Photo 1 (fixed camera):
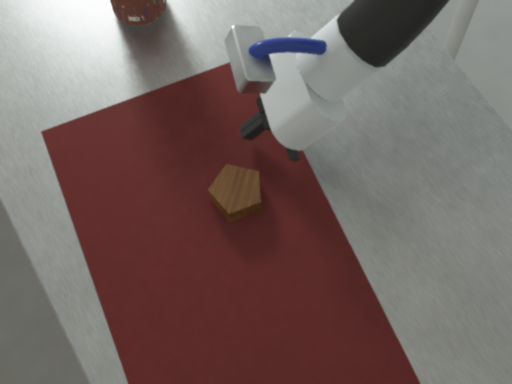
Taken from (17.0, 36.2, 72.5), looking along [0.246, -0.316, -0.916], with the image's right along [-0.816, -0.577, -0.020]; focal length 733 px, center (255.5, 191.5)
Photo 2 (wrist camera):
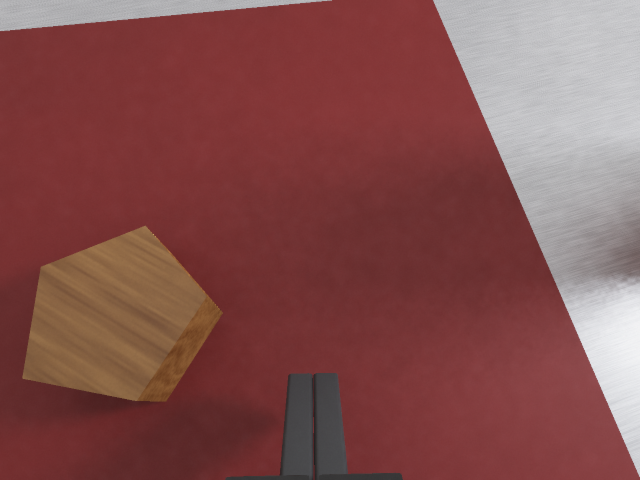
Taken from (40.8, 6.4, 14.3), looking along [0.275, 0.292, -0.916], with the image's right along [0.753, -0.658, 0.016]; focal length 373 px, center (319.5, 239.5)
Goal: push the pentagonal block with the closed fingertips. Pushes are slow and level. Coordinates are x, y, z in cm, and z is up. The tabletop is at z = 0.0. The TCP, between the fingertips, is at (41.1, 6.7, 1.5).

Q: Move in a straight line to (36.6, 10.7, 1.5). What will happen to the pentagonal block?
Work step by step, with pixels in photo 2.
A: The push goes from (313, 390) to (124, 390).
In photo 2, it goes mostly left.
The center of mass is at (128, 316). Projected to the push's height, it's at (124, 315).
The push's line passes below the center of mass.
Pushing left, below the center of mass, turns it clockwise.
Answer: It slides, and turns clockwise by about 30° (seen from above).
